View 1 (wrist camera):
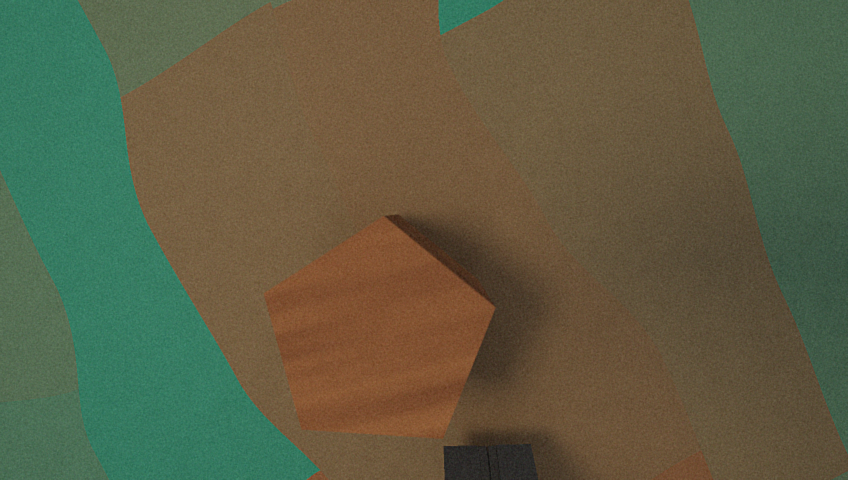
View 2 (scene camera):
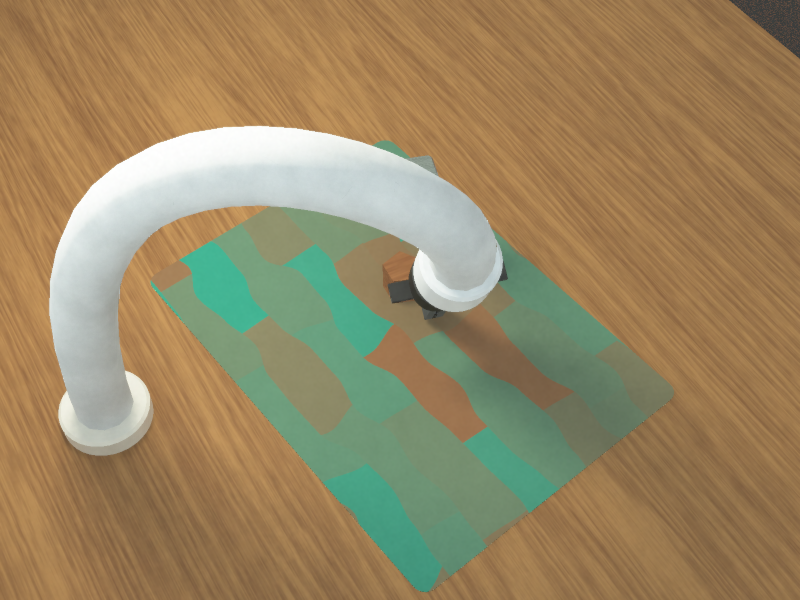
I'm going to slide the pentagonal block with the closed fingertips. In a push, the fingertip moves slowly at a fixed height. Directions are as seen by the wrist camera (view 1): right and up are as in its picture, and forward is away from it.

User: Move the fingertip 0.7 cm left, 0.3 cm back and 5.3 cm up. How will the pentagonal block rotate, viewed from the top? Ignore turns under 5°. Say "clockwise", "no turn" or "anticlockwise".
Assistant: anticlockwise
